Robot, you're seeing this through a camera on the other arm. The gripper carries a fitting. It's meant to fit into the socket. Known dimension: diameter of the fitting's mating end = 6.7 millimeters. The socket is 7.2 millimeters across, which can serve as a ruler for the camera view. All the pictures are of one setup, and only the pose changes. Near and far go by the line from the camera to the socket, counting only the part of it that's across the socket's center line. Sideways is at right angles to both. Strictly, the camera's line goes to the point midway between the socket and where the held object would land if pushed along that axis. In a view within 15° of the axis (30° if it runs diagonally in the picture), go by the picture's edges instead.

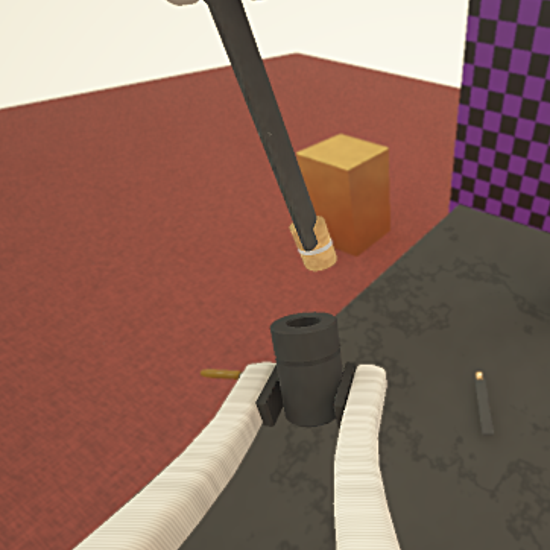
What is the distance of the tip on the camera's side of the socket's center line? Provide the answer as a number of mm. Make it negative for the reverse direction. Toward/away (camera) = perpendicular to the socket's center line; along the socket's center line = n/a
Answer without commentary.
3
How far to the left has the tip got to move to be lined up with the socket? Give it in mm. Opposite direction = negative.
5
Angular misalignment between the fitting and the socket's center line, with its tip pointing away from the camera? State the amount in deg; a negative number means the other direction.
18
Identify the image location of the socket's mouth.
(304, 321)
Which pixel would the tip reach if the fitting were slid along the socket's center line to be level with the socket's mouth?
(328, 323)

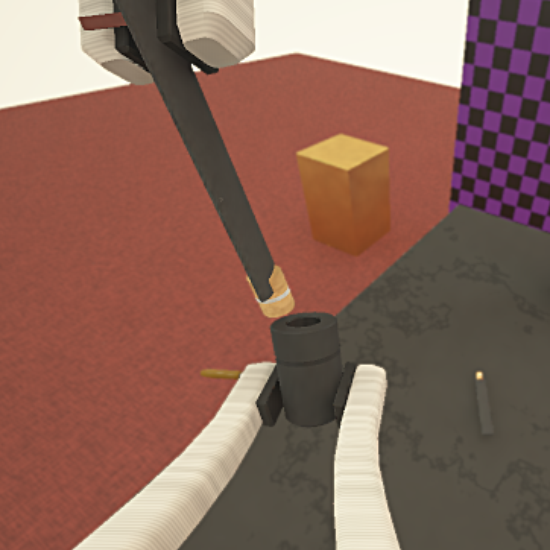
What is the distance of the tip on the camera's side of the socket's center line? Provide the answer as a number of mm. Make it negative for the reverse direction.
0
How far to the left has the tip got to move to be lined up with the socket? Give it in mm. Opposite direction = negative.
-5
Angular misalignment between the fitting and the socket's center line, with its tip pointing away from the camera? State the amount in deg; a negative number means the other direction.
16
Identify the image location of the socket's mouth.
(304, 321)
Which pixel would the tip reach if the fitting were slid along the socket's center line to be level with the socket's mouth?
(282, 324)

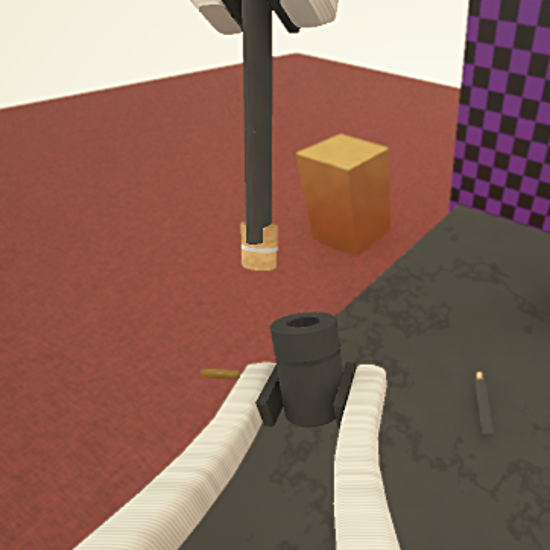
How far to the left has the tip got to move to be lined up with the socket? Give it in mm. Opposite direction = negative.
-7
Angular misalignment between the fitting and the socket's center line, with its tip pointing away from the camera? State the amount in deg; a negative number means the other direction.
6
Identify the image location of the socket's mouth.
(304, 321)
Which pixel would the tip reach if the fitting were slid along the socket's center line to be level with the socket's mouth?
(269, 321)
